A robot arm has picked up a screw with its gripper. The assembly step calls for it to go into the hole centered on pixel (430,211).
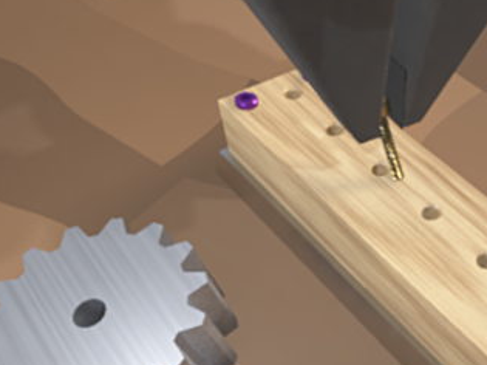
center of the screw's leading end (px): (399, 178)
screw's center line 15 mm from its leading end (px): (382, 124)
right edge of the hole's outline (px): (439, 212)
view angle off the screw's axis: 60 degrees

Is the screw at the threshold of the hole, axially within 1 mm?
yes
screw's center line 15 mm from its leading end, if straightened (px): (401, 129)
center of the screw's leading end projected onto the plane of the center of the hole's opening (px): (398, 180)

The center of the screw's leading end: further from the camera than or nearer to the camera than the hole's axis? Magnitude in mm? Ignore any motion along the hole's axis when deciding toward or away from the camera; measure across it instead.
further, 9.9 mm

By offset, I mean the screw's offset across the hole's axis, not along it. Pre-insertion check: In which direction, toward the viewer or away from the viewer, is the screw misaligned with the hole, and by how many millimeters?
Away from the viewer, 9.9 mm

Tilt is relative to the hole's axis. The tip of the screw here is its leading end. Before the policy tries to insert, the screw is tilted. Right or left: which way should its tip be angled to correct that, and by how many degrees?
Left, 18 degrees

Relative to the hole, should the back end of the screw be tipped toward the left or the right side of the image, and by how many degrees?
Toward the right side, 18 degrees

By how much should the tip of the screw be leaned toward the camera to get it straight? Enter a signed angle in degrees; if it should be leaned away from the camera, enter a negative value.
-10°

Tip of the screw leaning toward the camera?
Yes

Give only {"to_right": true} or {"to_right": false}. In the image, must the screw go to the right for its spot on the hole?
{"to_right": true}
